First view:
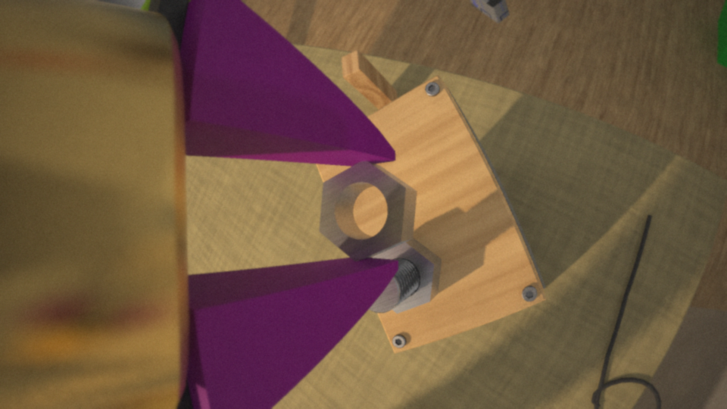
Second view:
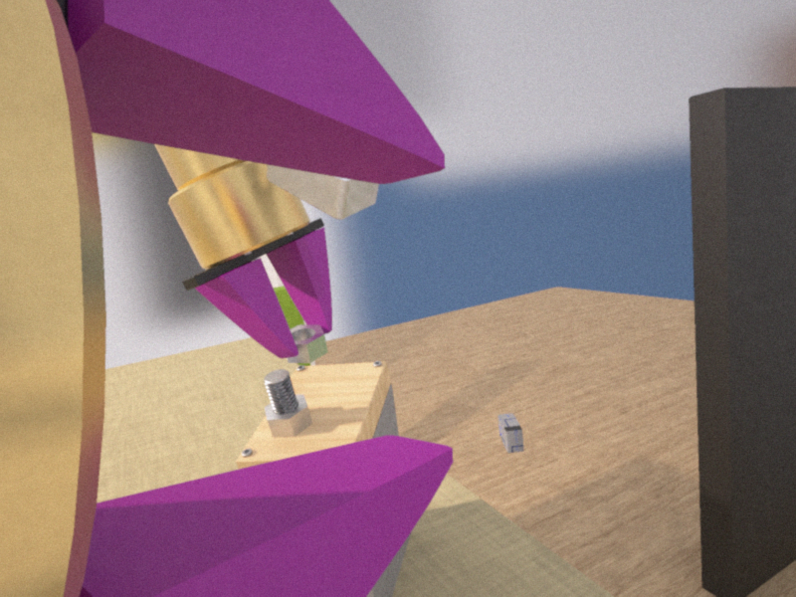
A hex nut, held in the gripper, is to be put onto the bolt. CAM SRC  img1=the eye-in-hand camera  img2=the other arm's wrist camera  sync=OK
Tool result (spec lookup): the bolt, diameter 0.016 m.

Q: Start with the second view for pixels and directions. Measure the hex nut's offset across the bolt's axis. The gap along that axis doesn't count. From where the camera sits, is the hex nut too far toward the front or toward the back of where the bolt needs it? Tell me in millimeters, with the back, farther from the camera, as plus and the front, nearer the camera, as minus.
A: +15.5 mm
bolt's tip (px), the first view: (377, 291)
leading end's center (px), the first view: (376, 211)
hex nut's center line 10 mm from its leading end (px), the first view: (364, 211)
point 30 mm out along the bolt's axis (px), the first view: (330, 316)
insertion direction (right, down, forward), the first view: [0.43, 0.01, 0.90]
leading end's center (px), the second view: (306, 352)
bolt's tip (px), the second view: (276, 375)
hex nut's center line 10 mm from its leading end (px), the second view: (303, 339)
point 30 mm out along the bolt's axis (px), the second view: (262, 332)
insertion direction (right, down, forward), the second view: [0.17, 0.90, 0.39]
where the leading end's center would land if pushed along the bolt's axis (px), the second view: (306, 354)
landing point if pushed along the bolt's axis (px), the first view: (377, 211)
